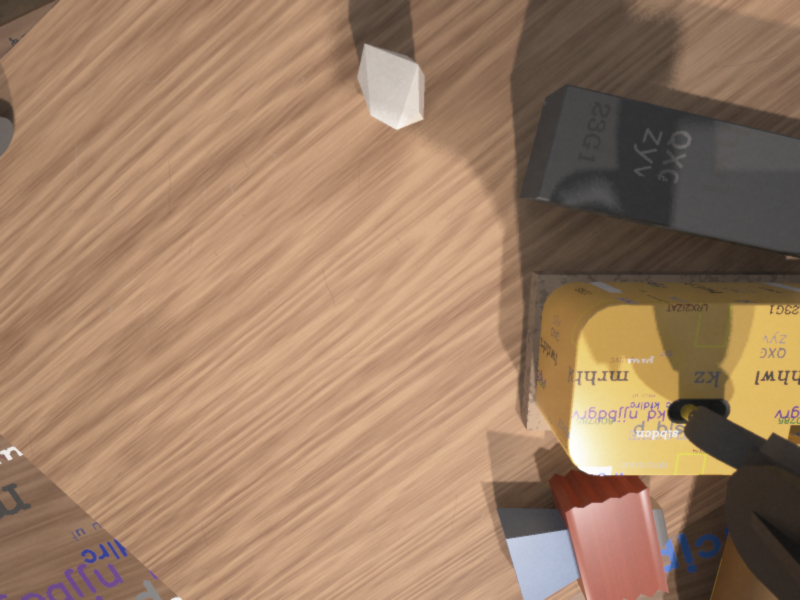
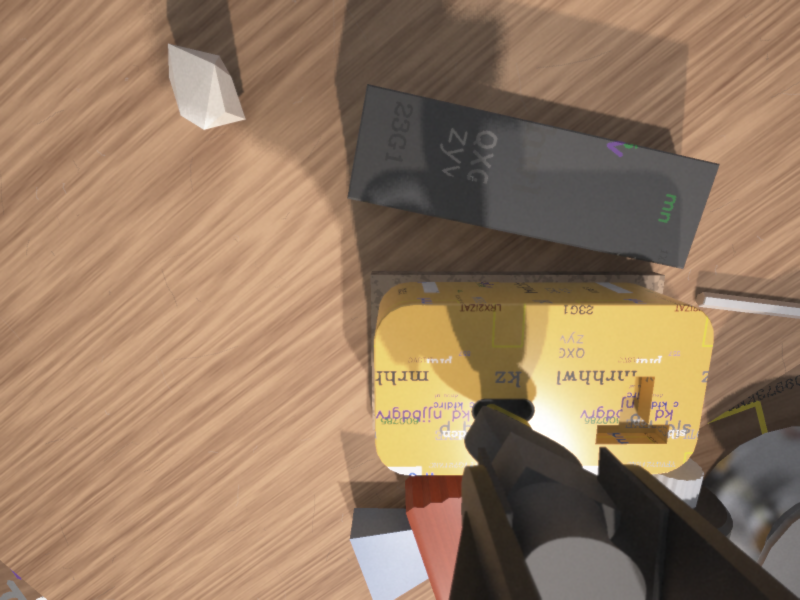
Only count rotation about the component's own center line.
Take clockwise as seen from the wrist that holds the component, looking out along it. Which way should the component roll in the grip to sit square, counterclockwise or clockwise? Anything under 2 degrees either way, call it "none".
Counterclockwise
